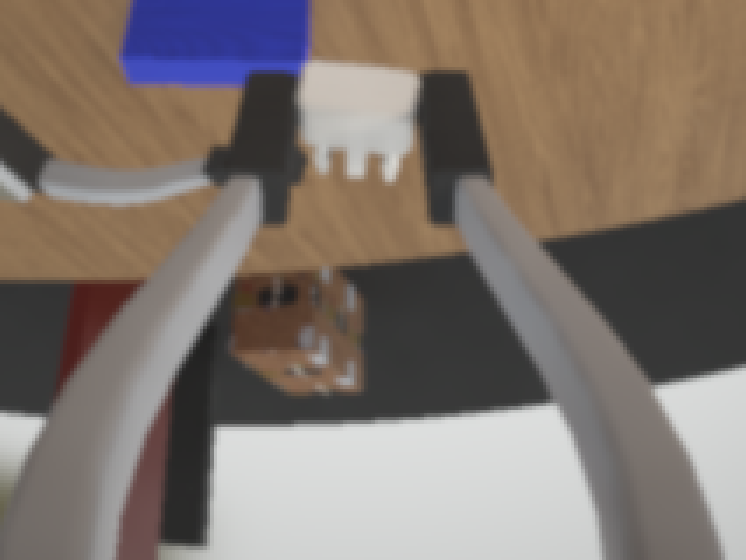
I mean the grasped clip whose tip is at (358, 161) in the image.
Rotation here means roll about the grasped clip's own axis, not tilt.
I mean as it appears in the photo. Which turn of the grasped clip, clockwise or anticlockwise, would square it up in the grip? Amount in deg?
anticlockwise, 7 degrees
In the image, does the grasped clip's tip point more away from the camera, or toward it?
away
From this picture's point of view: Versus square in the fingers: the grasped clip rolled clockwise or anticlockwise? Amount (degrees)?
clockwise, 7 degrees
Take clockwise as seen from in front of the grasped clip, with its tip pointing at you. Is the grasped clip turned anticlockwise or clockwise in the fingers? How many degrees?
anticlockwise, 7 degrees
